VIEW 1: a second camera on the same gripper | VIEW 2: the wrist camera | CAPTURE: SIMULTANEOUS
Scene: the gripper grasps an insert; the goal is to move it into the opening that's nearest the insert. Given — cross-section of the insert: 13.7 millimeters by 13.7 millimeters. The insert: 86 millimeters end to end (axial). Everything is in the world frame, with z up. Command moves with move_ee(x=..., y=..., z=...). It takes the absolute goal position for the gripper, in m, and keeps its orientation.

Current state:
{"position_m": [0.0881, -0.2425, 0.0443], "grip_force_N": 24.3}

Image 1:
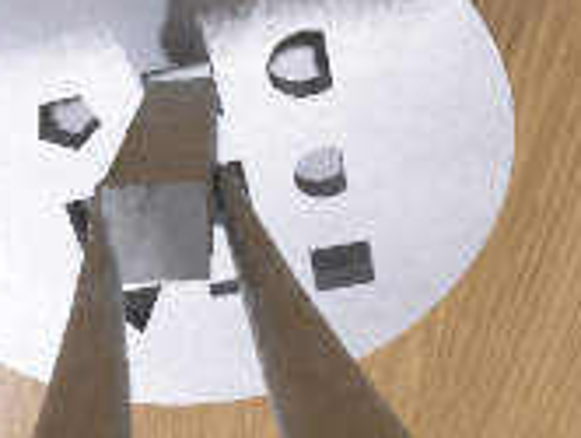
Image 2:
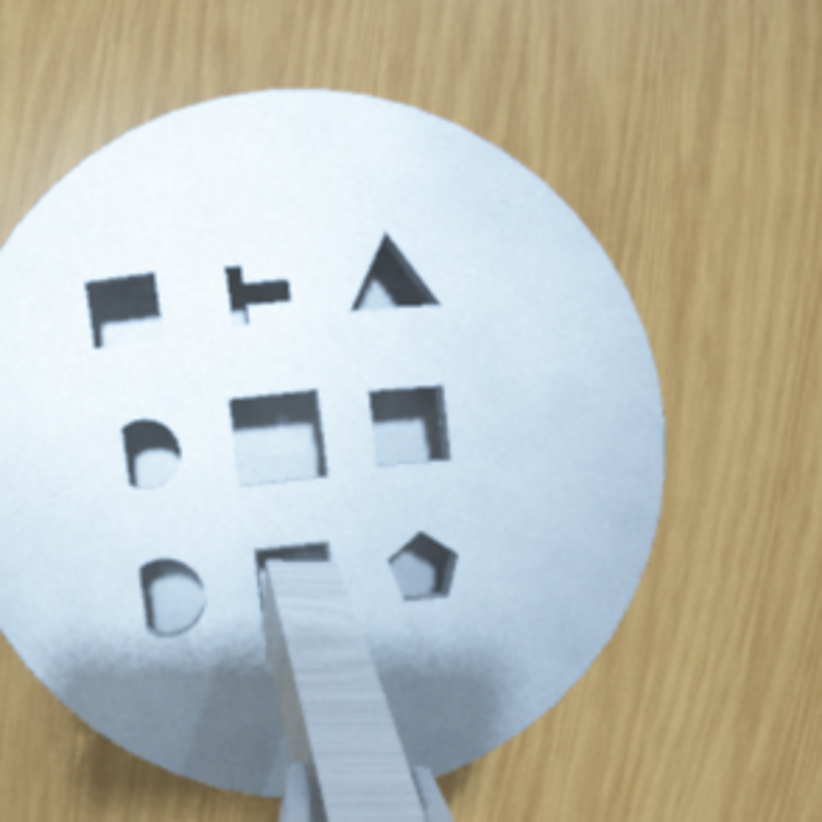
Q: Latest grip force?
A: 24.3 N
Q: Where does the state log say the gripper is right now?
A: [0.0881, -0.2425, 0.0443]
